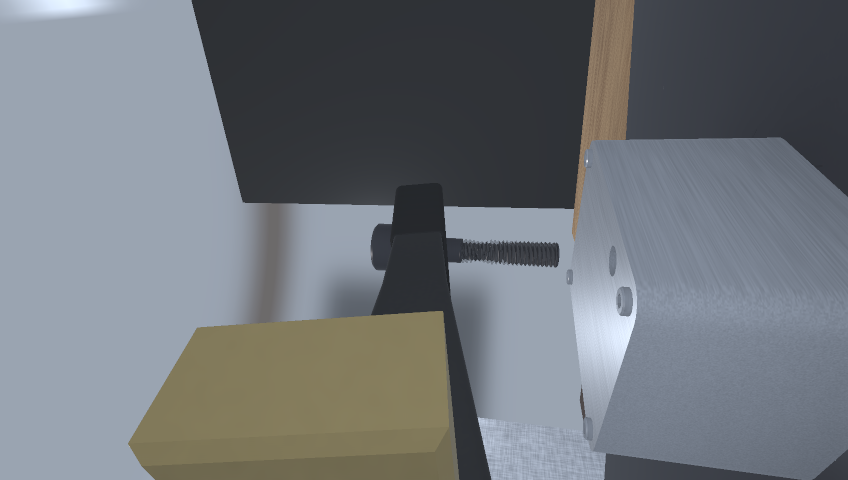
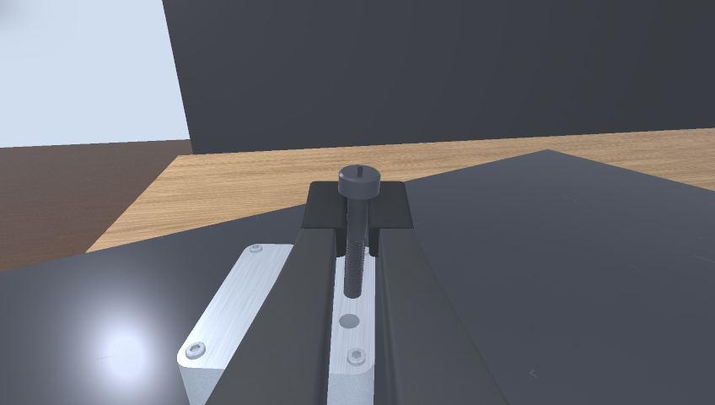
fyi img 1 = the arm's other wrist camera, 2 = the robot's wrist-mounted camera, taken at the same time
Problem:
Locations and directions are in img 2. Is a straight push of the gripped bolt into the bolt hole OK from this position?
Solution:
No. Swing the gripped bolt's tail end 3° left and 4° farther from the camera, pivoting on its tip. Shift the gripped bolt 1 mm left. Then guide it straight in.
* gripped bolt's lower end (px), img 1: (557, 255)
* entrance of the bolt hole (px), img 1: (612, 261)
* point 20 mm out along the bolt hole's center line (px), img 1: (521, 257)
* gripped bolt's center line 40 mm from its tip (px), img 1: (387, 247)
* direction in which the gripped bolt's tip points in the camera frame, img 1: [0.99, 0.04, -0.13]
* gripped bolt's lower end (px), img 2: (352, 292)
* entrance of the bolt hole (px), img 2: (349, 321)
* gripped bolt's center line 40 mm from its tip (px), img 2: (359, 181)
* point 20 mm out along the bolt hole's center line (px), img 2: (348, 272)
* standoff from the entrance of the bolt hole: 12 mm
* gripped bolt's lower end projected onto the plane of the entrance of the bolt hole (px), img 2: (352, 321)
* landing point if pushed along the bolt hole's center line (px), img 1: (613, 257)

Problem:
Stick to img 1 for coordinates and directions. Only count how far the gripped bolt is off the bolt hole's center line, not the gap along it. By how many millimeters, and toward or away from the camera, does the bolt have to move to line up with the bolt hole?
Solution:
1 mm away from the camera.

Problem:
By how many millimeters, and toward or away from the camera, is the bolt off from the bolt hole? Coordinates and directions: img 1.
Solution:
1 mm toward the camera.
